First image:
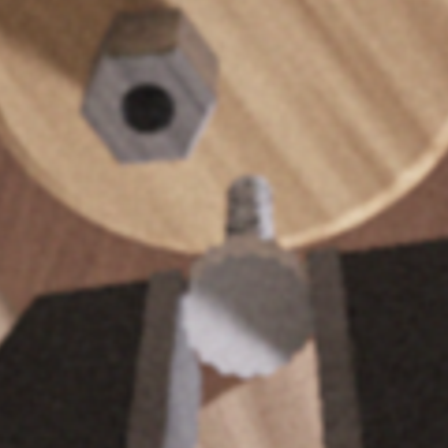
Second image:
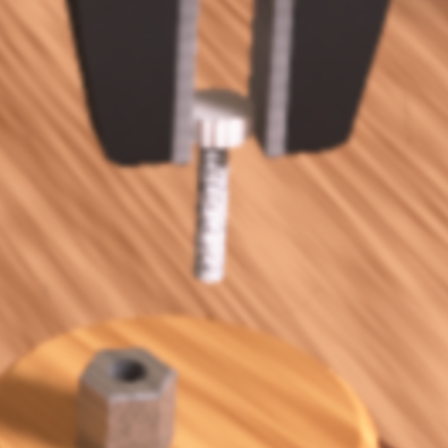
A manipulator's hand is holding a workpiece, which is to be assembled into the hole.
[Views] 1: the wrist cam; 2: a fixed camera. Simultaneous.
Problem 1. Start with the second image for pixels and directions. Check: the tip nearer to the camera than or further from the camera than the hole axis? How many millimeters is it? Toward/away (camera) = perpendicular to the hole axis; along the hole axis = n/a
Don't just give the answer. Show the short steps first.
The second image: tip at (207, 274), hole at (128, 371)
The first image: tip at (249, 195), hole at (147, 109)
Let g be the gap along the axis, d the offset away from the second image's camera, and s the offset to the right in the second image
s ≈ 7.1 mm
In the second image it looks 9.4 mm out along the axis: 0.82 g + 0.57 d - 0.01 s = 9.4
In the first image it looks 4.5 mm out along the axis: 0.38 g - 0.93 d - 0.03 s = 4.5
Solving: g = 11.7 mm, d = -0.3 mm
Final answer: Nearer, 0.3 mm

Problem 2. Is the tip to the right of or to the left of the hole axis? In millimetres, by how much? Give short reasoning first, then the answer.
Tip at (207, 274), hole at (128, 371)
Gap along the axis ≈ 11.8 mm
Pushed straight in, it lands at (200, 377)
Its miss has a component of 72.9 px to the right
Scale that way ≈ 10.26 px/mm
Offset = 72.9 / 10.26 = 7.1 mm
Final answer: Right, 7.1 mm

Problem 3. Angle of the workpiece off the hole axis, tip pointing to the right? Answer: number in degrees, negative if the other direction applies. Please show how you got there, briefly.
Tip at (207, 274)
10 mm back along its center line: (212, 180)
If it were straight, that would be at (213, 183)
The difference has a component of 1.3 px to the left
At about 10.75 px/mm, that's 1.3 / 10.75 = 0.1 mm
Its rear end leans asin(0.1 / 10) = 1° that way, so its tip points to the right
Final answer: 1

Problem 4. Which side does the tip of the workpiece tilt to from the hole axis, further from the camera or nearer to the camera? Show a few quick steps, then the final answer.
Tip at (207, 274)
10 mm back along its center line: (212, 180)
If it were straight, that would be at (213, 183)
The difference has a component of 3.8 px further from the camera
At about 5.62 px/mm, that's 3.8 / 5.62 = 0.7 mm
Its rear end leans asin(0.7 / 10) = 4° that way, so its tip points nearer to the camera
Final answer: Nearer
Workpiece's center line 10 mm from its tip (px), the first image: (248, 257)
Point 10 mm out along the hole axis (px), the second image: (132, 284)
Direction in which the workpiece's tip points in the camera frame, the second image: [-0.03, 0.85, 0.53]
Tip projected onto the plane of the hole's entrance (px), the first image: (248, 123)
